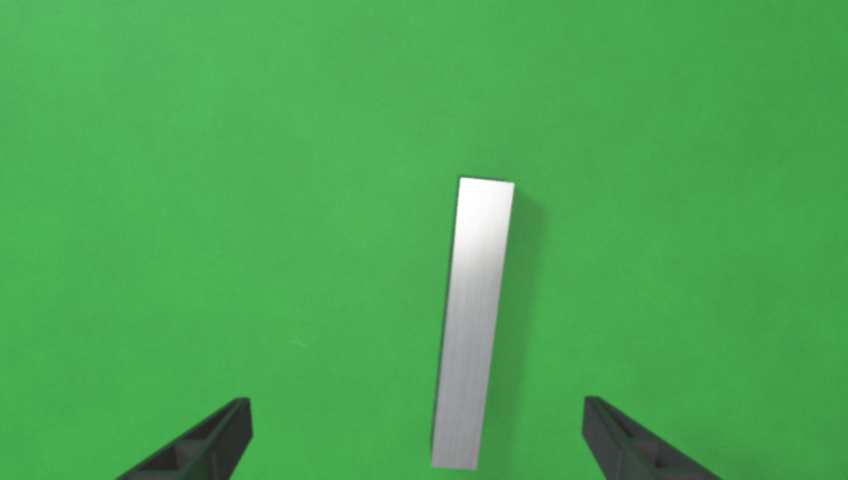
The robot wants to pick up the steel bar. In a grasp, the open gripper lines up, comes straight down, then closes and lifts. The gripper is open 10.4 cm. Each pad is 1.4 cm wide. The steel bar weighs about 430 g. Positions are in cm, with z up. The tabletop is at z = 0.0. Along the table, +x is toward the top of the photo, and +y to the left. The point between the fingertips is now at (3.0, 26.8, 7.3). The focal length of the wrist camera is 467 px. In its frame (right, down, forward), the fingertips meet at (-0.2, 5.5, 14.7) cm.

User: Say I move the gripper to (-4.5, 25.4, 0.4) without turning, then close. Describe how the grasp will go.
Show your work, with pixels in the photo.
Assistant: Open fingertips: (341, 471) and (551, 469)
Their height above the table: 0.4 cm
Way in: clear.
Between the pads: nothing. They close 0.6 cm to the side of it.
Answer: The fingers miss it, and close on air.
